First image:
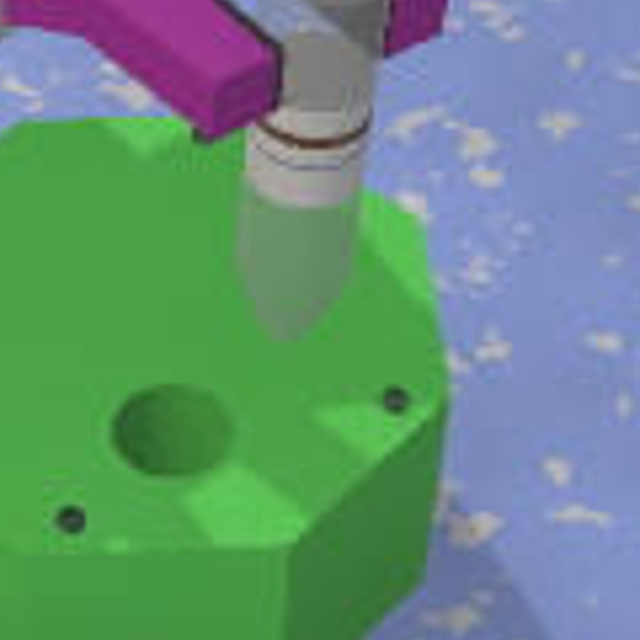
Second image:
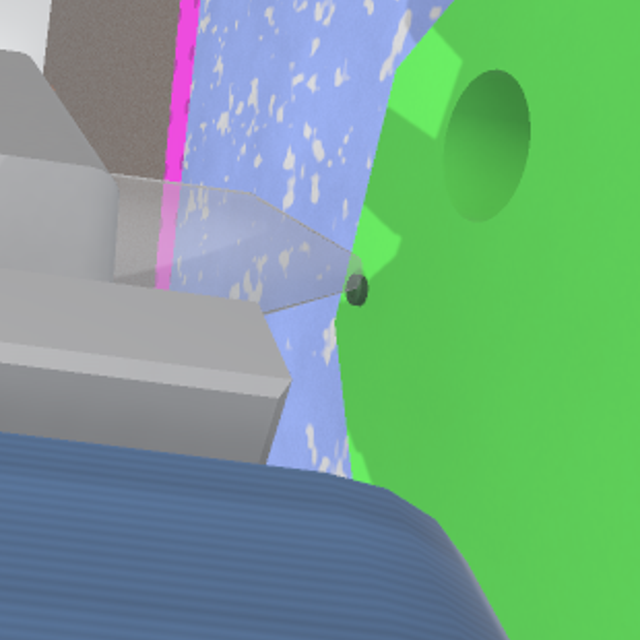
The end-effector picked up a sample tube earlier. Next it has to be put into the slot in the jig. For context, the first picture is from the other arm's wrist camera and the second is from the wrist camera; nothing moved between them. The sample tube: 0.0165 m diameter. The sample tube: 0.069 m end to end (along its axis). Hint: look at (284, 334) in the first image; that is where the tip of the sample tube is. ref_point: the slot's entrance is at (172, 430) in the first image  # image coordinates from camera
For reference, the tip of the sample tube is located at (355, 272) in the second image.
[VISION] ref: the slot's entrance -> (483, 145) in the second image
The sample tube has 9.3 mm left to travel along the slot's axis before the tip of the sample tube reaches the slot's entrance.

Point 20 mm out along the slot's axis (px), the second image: (325, 119)
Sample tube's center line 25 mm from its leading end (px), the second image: (163, 246)
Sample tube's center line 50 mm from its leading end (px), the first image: (314, 80)
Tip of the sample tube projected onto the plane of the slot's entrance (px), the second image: (425, 282)

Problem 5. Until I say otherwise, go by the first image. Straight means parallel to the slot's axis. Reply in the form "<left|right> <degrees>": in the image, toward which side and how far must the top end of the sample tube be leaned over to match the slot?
left 2

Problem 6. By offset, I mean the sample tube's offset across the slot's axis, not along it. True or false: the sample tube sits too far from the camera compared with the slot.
True

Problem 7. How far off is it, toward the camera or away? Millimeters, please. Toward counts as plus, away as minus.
-11.7 mm

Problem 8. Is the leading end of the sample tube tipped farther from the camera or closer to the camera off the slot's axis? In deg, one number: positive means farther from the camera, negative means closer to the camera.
0
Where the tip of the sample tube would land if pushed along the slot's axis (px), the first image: (282, 375)

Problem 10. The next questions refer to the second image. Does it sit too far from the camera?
Yes.

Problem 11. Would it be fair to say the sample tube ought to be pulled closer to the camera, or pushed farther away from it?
pulled
